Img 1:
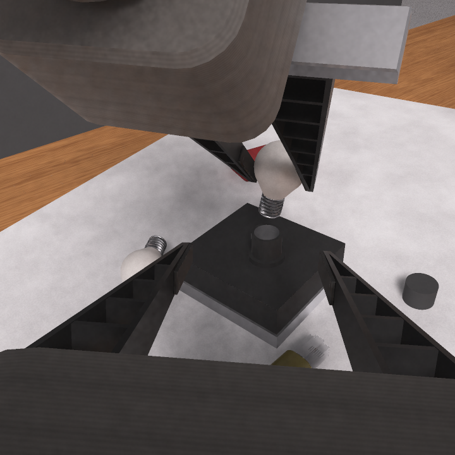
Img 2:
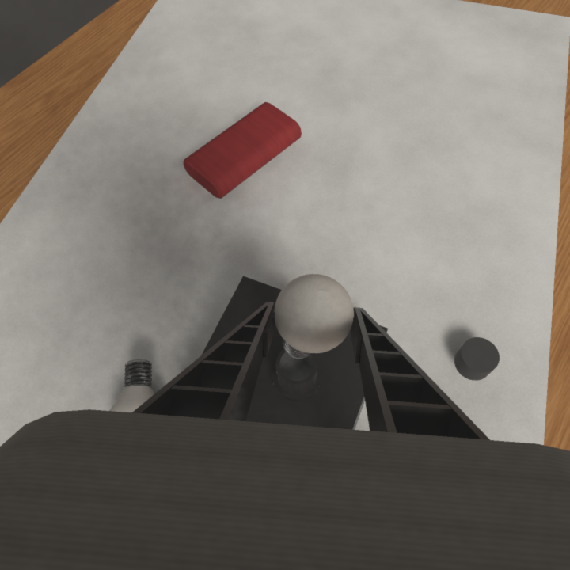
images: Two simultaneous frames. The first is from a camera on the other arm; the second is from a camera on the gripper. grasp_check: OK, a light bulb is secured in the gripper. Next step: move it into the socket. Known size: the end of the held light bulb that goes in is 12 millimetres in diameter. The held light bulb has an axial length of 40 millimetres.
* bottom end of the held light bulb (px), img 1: [269, 211]
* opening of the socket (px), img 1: [266, 232]
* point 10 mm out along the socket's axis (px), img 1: [266, 216]
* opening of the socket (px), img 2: [296, 364]
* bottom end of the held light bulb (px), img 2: [297, 344]
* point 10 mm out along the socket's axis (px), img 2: [296, 354]
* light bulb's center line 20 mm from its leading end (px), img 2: [309, 322]
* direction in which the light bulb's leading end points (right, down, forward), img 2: [-0.17, 0.47, 0.87]
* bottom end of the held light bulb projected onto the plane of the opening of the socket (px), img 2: [297, 354]
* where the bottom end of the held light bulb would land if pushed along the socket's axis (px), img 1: [269, 227]

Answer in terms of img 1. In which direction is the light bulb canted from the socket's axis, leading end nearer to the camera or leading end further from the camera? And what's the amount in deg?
3° further

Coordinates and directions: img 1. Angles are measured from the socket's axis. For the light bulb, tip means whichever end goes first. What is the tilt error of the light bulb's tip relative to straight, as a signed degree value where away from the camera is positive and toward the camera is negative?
+3°

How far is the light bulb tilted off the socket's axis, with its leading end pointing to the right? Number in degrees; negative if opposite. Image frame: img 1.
-11

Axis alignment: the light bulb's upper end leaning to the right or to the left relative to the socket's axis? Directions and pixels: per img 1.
right

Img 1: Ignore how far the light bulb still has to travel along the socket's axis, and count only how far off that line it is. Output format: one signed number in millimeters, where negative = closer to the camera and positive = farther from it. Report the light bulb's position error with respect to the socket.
3.8
